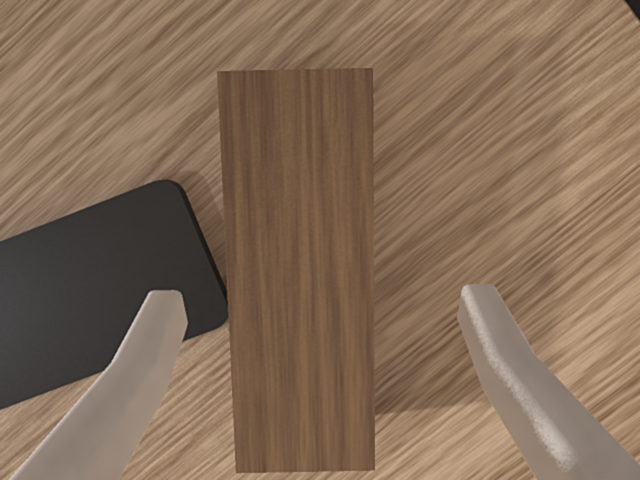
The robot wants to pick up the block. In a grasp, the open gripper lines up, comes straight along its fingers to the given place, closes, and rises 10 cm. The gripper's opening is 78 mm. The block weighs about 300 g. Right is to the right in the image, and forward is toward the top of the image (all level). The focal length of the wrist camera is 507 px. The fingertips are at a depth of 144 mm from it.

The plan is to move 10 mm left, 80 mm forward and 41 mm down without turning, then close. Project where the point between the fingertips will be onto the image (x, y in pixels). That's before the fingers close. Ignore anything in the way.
[291, 47]

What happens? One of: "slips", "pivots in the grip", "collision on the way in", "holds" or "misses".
misses
